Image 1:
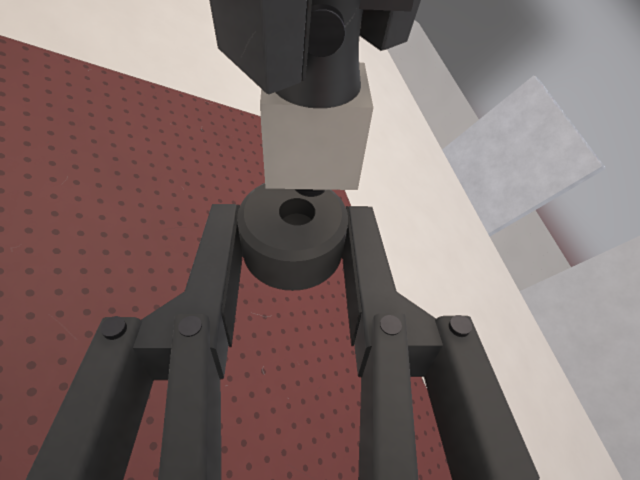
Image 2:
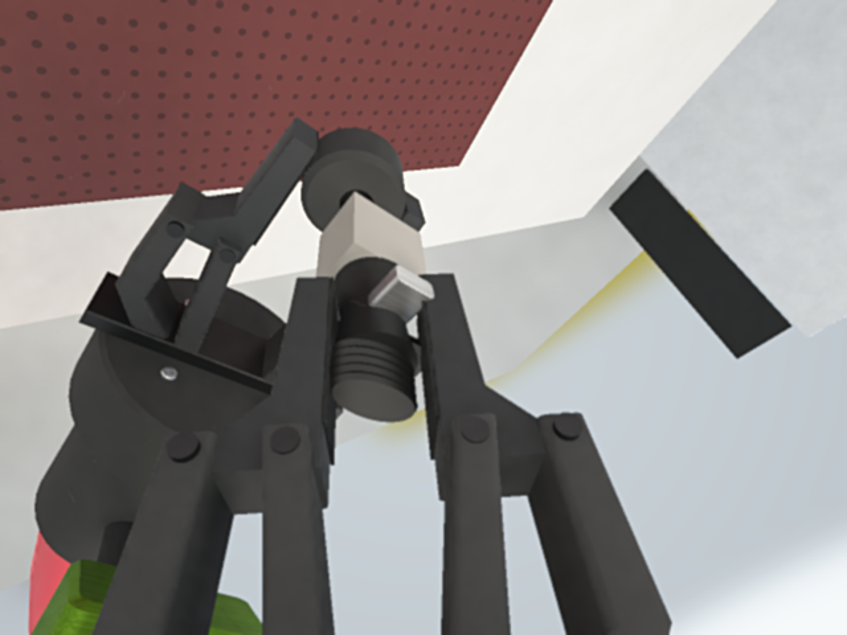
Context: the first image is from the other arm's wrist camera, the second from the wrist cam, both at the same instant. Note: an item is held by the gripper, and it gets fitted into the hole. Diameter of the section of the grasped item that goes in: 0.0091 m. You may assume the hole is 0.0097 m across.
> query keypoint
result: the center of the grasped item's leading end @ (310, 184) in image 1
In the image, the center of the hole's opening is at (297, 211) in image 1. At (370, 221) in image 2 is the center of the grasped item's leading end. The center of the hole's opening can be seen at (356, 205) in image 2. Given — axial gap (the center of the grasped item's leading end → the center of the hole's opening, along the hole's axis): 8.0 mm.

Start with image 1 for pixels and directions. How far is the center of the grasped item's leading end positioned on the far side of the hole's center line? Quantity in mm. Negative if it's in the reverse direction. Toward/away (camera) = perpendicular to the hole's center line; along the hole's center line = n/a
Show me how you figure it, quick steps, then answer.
Image 1: tip at (310, 184), hole at (297, 211)
Image 2: tip at (370, 221), hole at (356, 205)
Let g be the gap along the axis, d the offset away from image 1's camera, and s the offset to the right in image 1
s ≈ 3.1 mm
In image 1 it looks 6.8 mm out along the axis: 0.67 g + 0.75 d - 0.02 s = 6.8
In image 2 it looks 4.2 mm out along the axis: 0.51 g - 0.69 d + 0.5 s = 4.2
Solving: g = 8.0 mm, d = 2.0 mm
Answer: 2.0
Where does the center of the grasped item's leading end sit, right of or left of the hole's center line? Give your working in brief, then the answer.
Tip at (310, 184), hole at (297, 211)
Gap along the axis ≈ 8.0 mm
Pushed straight in, it lands at (309, 206)
Its miss has a component of 11.6 px right
Scale that way ≈ 3.77 px/mm
Offset = 11.6 / 3.77 = 3.1 mm
Answer: Right
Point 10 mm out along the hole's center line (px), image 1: (297, 184)
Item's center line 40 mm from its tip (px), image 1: (319, 16)
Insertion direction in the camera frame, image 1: [-0.06, 0.61, 0.79]
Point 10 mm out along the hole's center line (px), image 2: (356, 224)
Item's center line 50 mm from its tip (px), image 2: (373, 357)
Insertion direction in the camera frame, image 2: [-0.09, -0.68, 0.73]
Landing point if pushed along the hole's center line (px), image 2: (369, 206)
